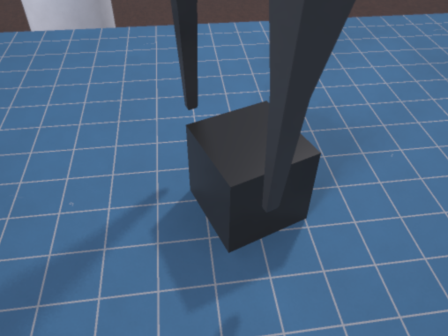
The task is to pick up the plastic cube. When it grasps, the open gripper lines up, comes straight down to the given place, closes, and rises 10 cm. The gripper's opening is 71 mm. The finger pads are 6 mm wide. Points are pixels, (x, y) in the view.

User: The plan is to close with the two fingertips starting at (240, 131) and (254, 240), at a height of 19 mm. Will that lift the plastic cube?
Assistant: Yes.
